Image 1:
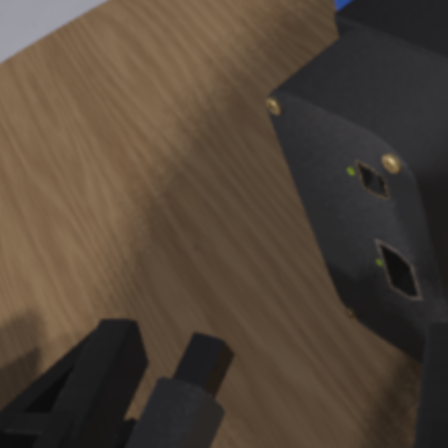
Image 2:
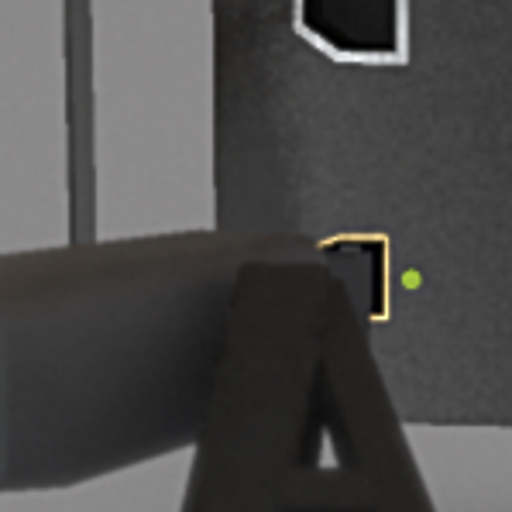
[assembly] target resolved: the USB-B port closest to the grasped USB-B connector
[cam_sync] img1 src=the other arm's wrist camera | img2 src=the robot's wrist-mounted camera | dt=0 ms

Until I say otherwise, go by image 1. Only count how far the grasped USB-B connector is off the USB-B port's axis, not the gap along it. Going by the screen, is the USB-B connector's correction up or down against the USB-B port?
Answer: The correction is up on the screen.
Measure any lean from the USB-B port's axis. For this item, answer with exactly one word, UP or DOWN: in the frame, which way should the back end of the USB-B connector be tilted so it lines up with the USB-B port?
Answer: UP
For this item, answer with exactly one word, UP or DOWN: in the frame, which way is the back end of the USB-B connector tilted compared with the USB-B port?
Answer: DOWN
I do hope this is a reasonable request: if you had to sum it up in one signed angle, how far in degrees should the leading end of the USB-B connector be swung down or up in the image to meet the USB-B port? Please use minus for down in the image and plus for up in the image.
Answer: -18°
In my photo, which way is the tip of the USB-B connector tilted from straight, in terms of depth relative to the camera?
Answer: Away from the camera
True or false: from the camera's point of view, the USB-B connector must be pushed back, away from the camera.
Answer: False
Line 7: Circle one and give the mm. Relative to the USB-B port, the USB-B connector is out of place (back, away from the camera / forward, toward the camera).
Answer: Back, away from the camera, 8 mm
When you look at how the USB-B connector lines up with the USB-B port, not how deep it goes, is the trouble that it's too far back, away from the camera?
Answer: Yes
